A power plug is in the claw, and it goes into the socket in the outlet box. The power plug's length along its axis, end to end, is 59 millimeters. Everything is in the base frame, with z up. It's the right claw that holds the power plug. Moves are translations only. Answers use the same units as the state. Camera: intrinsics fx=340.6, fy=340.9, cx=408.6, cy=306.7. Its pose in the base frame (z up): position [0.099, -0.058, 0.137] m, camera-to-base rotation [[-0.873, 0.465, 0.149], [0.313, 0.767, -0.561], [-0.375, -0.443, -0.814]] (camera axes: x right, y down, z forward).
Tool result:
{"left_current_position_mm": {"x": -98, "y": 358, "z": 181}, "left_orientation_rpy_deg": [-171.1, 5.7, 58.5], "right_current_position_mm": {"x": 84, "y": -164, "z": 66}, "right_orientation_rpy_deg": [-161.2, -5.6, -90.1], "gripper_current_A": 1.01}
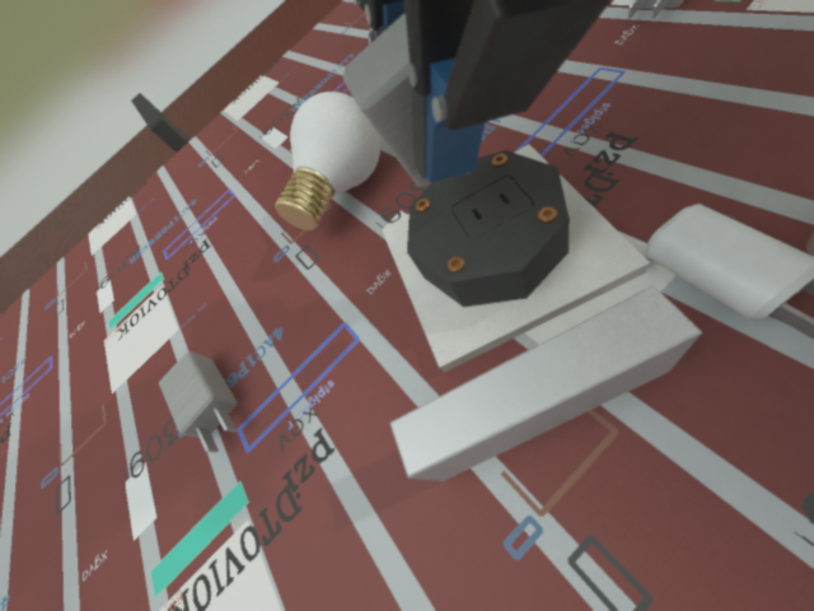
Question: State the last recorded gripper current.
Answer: 1.01 A
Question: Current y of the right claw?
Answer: -164 mm
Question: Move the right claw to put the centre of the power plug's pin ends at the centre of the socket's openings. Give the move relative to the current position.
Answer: {"x": -9, "y": 13, "z": -12}
